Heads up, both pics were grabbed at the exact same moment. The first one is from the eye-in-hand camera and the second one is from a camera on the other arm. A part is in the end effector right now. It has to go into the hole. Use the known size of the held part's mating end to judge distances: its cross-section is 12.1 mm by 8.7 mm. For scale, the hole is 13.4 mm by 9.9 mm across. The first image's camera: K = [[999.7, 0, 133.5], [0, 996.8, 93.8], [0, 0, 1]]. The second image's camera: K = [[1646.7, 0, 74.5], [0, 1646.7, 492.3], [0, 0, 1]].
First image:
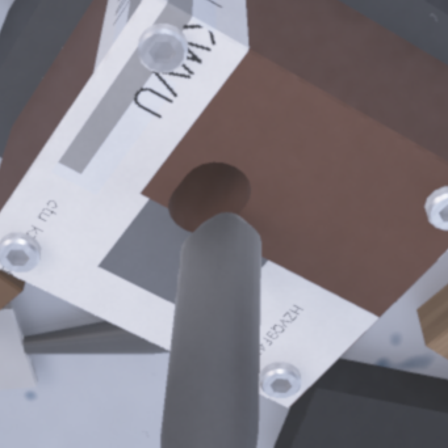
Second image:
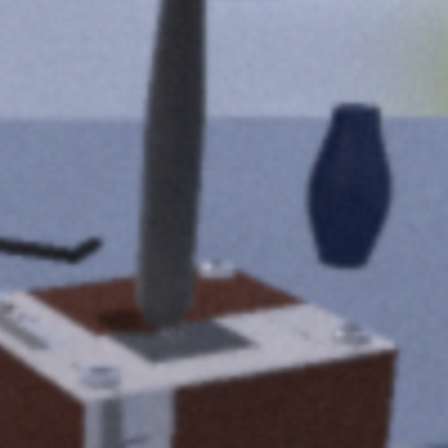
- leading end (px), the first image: (221, 229)
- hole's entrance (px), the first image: (209, 199)
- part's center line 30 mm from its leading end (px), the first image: (211, 395)
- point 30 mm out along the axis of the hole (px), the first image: (209, 353)
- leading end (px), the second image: (162, 321)
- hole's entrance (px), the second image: (129, 321)
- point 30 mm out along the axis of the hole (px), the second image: (135, 143)
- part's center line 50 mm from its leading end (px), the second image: (181, 18)
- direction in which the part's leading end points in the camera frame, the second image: [-0.04, 0.88, 0.47]
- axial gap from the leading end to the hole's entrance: 0.4 mm
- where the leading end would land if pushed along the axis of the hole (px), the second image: (161, 324)
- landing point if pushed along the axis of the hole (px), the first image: (221, 227)
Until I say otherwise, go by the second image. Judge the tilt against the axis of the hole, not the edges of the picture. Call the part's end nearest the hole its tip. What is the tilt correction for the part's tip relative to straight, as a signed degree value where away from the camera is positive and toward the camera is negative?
-4°
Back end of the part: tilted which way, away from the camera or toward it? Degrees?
Toward the camera, 4°
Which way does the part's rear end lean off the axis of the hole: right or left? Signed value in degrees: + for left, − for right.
-1
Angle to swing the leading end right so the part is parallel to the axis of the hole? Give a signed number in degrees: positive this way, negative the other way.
1
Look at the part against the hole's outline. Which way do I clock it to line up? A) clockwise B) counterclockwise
B
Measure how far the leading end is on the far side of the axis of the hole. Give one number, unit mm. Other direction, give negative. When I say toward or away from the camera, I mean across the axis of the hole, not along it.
-0.6
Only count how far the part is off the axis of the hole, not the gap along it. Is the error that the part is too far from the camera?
No
